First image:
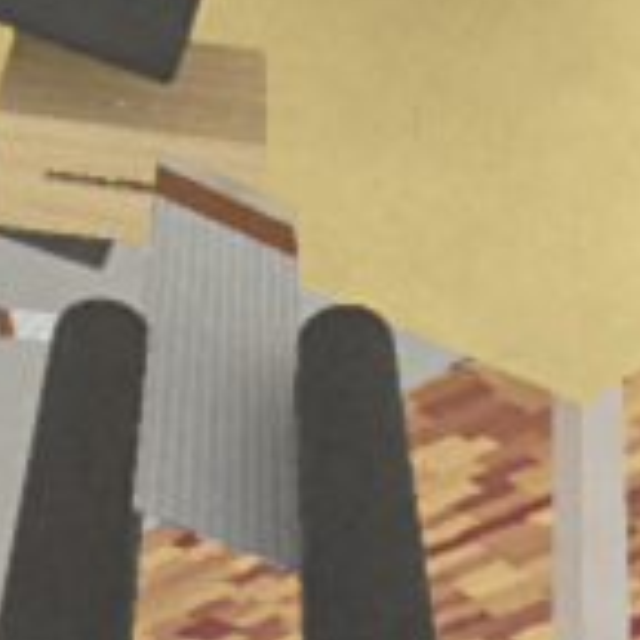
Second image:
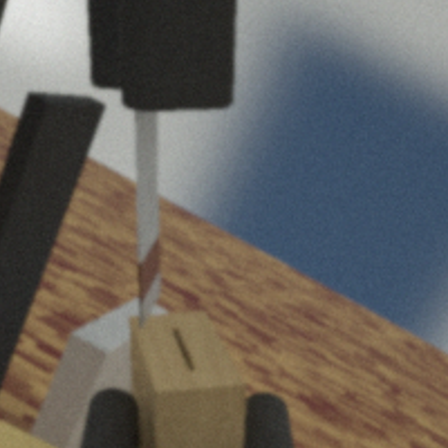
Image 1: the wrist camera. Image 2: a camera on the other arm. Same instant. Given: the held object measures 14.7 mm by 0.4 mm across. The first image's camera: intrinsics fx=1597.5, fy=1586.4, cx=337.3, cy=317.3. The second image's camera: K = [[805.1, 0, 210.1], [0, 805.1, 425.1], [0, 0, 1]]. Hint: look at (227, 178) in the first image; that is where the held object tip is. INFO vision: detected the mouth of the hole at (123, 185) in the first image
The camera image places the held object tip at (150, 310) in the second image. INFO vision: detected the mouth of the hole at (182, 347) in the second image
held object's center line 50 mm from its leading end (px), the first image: (219, 502)
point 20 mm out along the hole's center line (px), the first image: (108, 290)

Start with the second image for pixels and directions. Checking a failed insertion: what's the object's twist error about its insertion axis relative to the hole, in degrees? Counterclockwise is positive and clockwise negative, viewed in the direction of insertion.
-20°

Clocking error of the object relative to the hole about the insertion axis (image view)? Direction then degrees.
CW 20 deg

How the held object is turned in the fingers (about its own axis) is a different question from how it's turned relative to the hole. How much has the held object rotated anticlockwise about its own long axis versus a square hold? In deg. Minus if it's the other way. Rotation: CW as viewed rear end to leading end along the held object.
-26
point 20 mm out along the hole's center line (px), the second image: (183, 213)

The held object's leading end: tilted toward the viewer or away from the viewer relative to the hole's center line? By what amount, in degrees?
0 degrees
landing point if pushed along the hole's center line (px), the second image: (150, 323)
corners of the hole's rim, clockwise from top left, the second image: (170, 327), (176, 327), (195, 369), (189, 369)
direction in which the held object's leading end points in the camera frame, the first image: [-0.05, -0.54, 0.84]
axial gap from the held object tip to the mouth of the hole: 2.2 mm

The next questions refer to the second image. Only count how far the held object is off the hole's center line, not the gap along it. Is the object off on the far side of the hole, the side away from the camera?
Yes

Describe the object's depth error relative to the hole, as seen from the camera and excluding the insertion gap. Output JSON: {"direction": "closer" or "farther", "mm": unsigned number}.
{"direction": "farther", "mm": 9.2}
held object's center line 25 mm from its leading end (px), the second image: (147, 145)
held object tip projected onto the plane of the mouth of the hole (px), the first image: (227, 168)
